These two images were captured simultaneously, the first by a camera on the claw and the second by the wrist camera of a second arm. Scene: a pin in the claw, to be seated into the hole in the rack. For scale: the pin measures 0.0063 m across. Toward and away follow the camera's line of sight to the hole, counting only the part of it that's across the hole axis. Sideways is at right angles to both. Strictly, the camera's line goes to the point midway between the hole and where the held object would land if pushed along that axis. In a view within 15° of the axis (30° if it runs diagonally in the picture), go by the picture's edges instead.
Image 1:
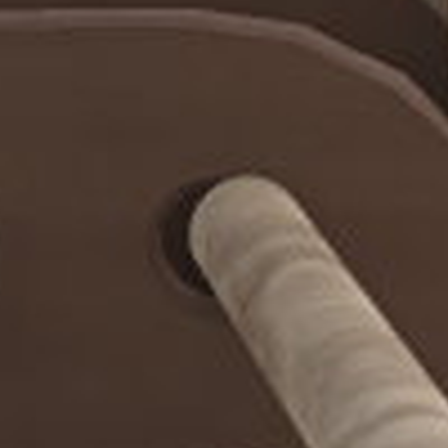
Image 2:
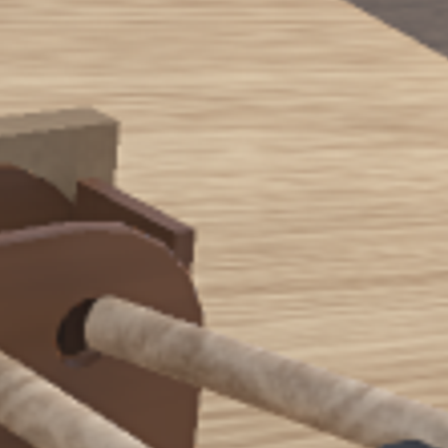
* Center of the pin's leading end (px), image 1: [246, 233]
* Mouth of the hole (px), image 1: [222, 252]
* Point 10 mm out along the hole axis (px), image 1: [211, 318]
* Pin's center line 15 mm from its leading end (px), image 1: [306, 322]
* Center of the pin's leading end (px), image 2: [102, 322]
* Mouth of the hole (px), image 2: [86, 333]
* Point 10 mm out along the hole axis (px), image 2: [139, 365]
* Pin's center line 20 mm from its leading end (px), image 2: [245, 373]
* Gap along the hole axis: 0.9 mm
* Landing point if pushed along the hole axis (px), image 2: [97, 319]
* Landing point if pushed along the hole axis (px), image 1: [247, 227]
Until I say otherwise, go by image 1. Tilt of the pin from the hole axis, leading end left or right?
Left
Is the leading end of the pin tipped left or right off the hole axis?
Left
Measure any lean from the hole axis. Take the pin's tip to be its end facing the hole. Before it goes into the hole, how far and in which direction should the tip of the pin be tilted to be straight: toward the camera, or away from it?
5° toward the camera
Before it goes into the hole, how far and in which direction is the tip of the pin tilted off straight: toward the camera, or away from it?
5° away from the camera
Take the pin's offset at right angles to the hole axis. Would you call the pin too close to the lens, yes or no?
Yes
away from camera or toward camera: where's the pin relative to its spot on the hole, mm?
toward camera, 1.7 mm
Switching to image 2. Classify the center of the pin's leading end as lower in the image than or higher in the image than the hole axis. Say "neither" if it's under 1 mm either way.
Higher
